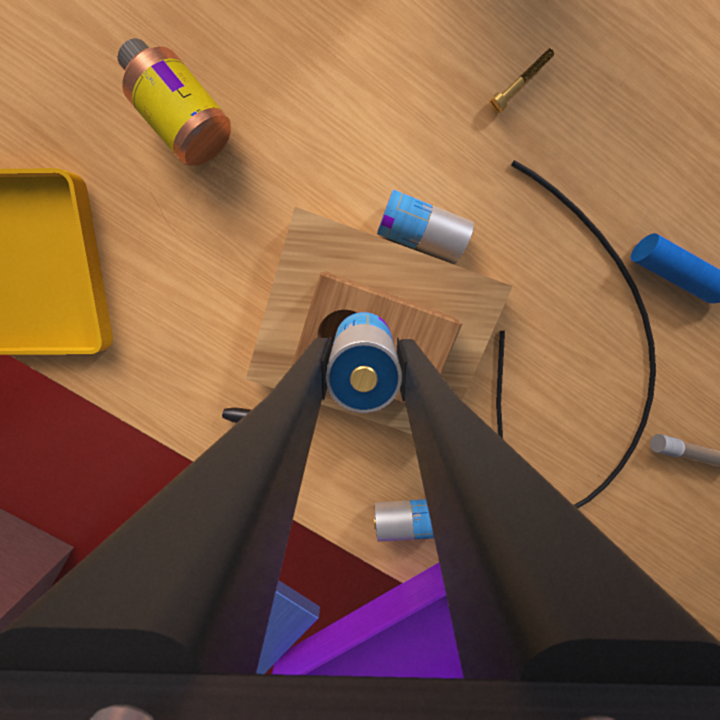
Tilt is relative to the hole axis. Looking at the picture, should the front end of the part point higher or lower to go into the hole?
lower
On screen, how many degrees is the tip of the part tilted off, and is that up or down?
4°, up
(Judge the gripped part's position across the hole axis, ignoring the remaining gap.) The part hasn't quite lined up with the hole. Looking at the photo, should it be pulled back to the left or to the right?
It should be pulled back to the left.
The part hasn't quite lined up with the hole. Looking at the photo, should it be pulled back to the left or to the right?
It should be pulled back to the left.
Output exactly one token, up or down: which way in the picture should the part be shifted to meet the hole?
down
